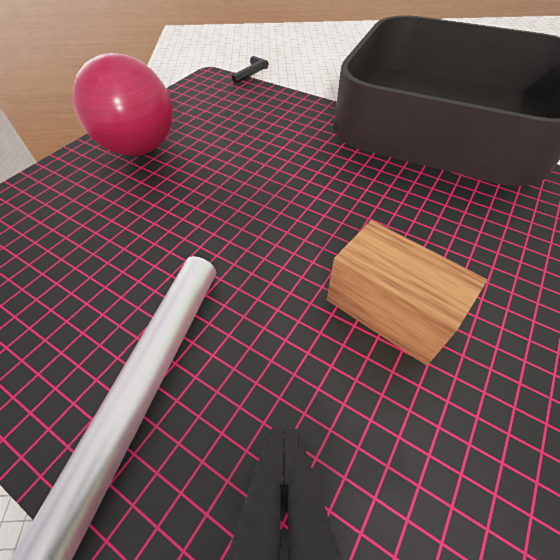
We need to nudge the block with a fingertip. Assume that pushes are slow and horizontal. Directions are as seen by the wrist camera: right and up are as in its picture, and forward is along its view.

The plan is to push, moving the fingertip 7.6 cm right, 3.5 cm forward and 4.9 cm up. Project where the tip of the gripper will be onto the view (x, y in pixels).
(422, 319)

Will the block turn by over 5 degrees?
Yes.

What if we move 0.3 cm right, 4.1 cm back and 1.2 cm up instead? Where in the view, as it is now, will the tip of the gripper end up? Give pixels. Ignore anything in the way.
(295, 465)

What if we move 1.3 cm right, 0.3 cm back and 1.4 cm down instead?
(314, 477)
